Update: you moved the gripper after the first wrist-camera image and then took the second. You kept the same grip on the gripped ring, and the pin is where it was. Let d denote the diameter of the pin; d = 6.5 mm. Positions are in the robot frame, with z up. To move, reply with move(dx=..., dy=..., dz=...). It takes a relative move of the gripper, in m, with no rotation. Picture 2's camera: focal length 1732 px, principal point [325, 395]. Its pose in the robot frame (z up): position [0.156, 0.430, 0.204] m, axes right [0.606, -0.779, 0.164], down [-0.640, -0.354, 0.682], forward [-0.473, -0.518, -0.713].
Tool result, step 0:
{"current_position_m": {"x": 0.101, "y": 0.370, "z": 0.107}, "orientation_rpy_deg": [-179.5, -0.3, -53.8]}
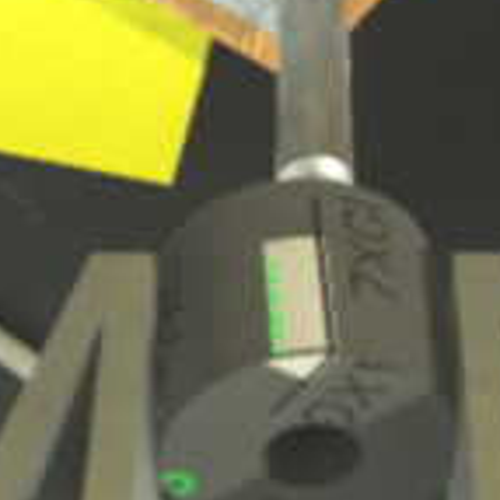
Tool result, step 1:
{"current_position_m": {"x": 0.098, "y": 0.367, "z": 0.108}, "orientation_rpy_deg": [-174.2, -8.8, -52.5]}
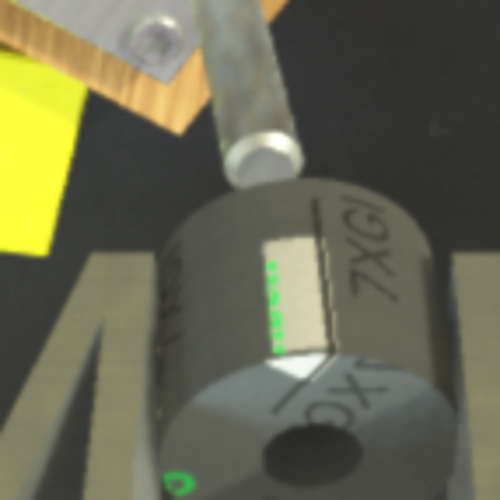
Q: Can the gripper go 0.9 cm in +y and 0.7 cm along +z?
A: move(dx=0.000, dy=0.009, dz=0.007)
